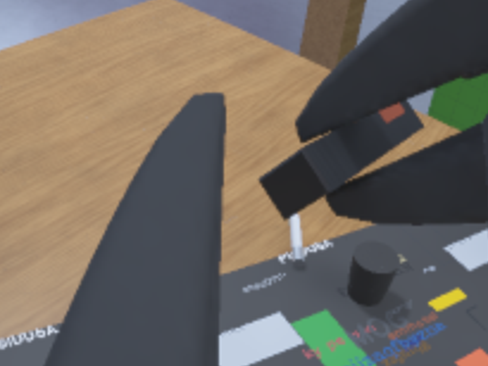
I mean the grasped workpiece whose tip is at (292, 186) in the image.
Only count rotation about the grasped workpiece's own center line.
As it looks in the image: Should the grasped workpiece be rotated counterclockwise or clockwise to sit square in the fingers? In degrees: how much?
12 deg clockwise
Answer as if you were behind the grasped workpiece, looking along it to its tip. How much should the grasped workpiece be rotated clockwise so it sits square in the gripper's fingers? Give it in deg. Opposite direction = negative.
-12
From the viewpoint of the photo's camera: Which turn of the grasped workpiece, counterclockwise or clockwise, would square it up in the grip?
clockwise
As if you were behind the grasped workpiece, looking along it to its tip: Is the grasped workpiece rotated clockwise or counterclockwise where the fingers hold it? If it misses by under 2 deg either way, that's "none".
clockwise
